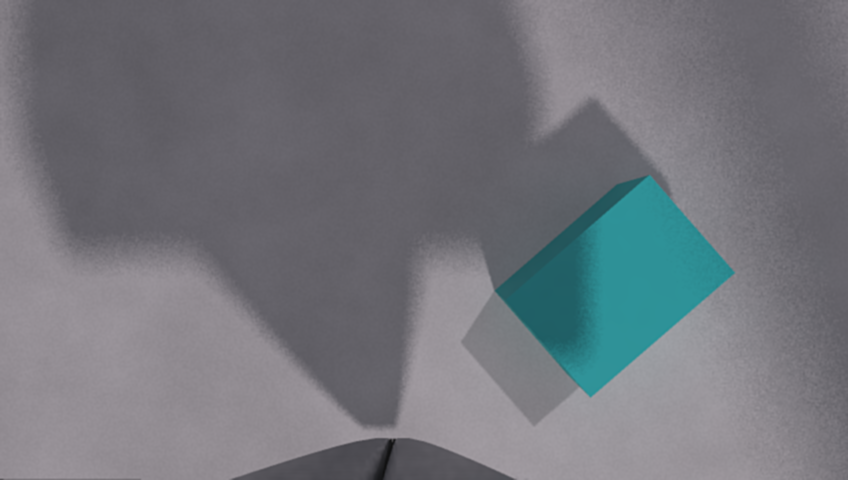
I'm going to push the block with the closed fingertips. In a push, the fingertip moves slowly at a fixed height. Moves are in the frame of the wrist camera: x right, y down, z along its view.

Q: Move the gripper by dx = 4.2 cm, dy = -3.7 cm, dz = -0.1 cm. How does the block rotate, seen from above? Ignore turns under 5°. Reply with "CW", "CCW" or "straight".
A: straight

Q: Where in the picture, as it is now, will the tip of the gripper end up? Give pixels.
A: [550, 332]
